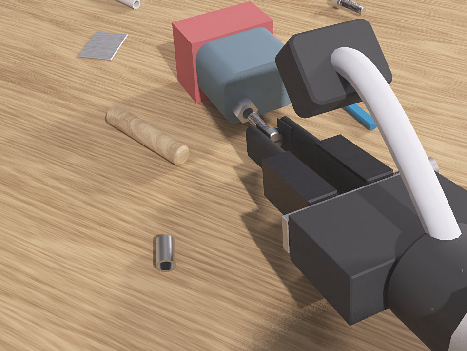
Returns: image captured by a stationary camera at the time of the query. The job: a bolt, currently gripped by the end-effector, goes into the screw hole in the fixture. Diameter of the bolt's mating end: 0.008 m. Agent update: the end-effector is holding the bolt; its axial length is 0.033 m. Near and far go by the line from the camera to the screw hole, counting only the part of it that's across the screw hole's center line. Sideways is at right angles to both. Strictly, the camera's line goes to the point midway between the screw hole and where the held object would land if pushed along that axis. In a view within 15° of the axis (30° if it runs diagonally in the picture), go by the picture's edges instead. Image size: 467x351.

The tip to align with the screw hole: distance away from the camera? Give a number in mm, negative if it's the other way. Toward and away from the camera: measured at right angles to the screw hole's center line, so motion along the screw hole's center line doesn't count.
+0.2

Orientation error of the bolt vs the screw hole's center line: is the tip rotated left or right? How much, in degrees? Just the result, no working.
0°

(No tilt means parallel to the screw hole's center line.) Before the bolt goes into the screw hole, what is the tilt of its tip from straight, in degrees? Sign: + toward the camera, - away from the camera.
-4°

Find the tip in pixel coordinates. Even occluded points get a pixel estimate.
(252, 116)

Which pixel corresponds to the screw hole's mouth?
(247, 113)

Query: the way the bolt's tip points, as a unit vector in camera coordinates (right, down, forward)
[-0.44, -0.57, 0.70]

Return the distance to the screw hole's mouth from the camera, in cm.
40.5 cm

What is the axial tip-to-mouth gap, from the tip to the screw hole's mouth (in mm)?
5.7 mm

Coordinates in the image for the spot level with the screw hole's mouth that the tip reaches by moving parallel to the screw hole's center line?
(248, 112)
